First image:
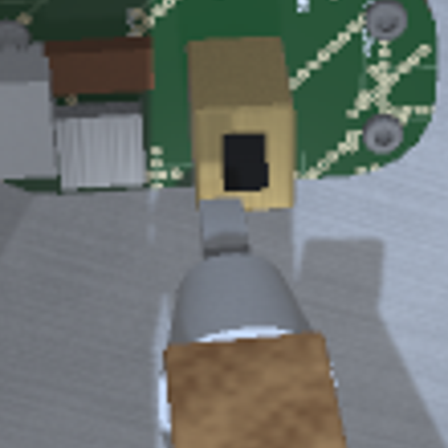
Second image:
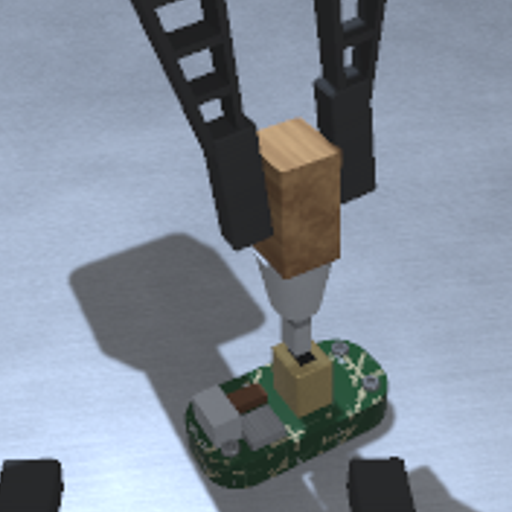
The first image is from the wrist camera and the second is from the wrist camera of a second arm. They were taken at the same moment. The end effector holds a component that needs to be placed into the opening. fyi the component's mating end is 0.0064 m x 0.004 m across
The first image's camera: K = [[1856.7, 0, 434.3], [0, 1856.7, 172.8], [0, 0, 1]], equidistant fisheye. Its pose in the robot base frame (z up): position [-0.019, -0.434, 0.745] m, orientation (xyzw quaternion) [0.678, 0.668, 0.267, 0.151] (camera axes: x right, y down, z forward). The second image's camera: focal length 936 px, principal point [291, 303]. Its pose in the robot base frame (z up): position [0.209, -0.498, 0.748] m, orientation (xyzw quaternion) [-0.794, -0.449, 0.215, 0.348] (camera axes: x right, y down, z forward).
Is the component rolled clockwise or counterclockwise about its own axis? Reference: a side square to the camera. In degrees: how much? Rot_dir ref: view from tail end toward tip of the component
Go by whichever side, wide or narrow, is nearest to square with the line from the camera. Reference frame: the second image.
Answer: Unclear from this view: somewhere between 20 deg counterclockwise and 54 deg counterclockwise. A closer look or another angle would help.
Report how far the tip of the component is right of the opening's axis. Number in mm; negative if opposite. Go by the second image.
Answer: -1.1
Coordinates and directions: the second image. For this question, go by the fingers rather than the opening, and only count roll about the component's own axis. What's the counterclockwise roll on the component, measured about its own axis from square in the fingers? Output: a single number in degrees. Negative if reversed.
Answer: 2
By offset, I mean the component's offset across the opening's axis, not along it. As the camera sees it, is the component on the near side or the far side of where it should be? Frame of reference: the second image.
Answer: the near side
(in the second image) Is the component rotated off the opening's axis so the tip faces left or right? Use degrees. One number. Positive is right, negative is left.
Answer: 0
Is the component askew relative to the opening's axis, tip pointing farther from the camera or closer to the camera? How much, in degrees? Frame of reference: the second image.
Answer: 1 deg closer
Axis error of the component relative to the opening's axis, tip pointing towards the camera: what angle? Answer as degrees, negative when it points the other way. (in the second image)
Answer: 1
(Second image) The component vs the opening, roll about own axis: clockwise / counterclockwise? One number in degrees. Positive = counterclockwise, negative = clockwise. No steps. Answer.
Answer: 1
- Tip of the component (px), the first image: [221, 225]
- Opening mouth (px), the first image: [245, 162]
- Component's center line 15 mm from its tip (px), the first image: [235, 325]
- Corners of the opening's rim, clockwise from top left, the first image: [221, 133], [267, 131], [268, 189], [223, 192]
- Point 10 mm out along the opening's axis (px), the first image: [253, 224]
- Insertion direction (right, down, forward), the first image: [-0.16, -0.56, 0.81]
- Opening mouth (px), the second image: [301, 353]
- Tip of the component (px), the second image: [296, 345]
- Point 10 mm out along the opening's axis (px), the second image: [300, 321]
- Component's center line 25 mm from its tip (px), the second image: [293, 253]
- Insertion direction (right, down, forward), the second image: [0.03, 0.75, 0.66]
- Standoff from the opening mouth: 6.3 mm
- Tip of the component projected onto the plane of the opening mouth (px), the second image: [296, 365]
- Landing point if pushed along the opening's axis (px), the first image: [217, 186]
